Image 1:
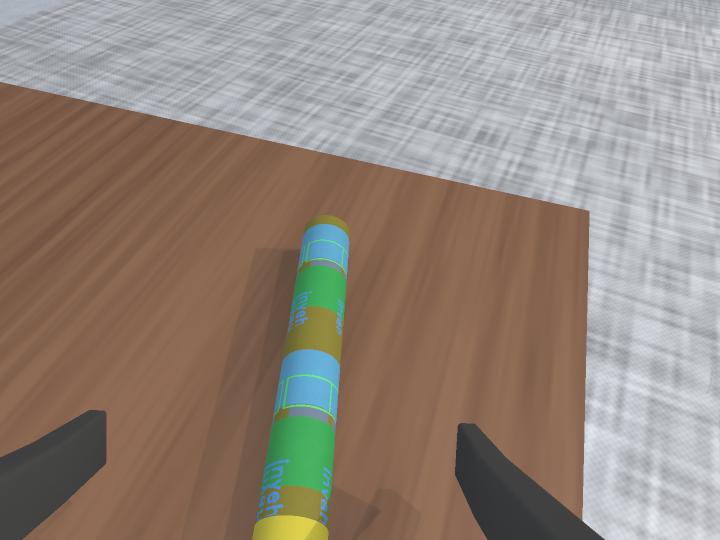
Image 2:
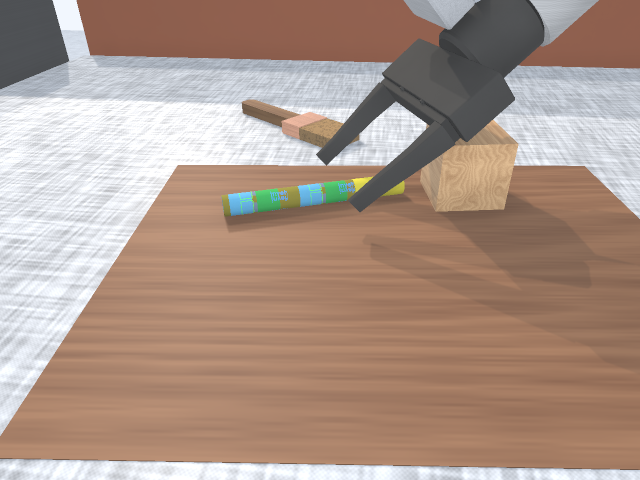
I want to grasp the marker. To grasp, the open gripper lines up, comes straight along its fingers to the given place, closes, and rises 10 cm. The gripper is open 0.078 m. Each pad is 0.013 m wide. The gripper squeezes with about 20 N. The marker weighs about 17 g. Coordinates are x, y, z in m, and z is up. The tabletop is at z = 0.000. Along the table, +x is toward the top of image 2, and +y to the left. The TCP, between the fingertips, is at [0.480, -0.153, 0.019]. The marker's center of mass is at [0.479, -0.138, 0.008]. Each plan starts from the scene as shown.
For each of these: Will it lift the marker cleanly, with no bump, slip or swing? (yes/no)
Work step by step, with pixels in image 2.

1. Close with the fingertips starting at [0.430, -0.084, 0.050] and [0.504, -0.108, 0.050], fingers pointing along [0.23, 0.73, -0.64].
Open fingertips: [230, 171] and [276, 130]
Their height above the table: 0.050 m
Way in: clear.
Between the pads: nothing. They close 0.039 m to the side of it.
Answer: no

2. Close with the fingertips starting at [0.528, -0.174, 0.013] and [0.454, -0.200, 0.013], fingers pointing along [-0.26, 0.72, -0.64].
Open fingertips: [359, 162] and [402, 204]
Their height above the table: 0.013 m
Way in: a finger hits the cube at [481, 143].
Answer: no

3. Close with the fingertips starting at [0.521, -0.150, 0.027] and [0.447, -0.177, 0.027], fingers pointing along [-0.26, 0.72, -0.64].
Open fingertips: [331, 150] and [371, 191]
Their height above the table: 0.027 m
Way in: clear.
Between the pads: nothing. They close 0.008 m to the side of it.
Answer: no
